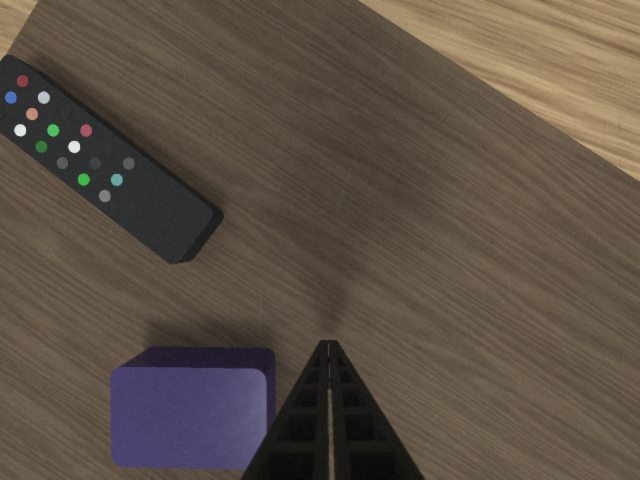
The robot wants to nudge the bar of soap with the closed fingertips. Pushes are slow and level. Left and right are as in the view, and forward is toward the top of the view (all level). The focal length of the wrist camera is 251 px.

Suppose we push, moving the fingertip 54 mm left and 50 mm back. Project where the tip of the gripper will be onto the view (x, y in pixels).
(240, 428)

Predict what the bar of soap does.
It slides, and turns clockwise by about 20° (seen from above).

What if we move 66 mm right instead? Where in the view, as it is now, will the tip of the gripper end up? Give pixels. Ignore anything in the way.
(439, 349)

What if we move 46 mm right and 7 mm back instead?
(404, 360)
